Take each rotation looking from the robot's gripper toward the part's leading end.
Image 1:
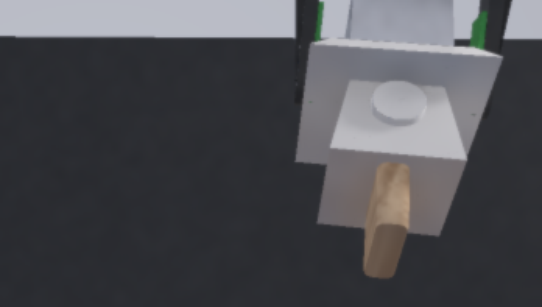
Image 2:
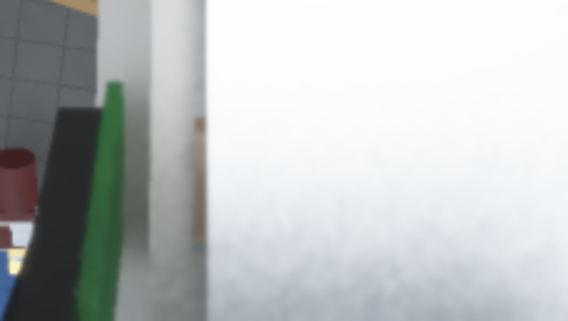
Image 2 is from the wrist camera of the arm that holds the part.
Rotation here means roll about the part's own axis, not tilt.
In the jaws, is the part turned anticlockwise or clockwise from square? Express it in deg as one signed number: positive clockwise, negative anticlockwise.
0.0

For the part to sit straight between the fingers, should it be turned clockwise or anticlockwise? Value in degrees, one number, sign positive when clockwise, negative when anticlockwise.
0.0
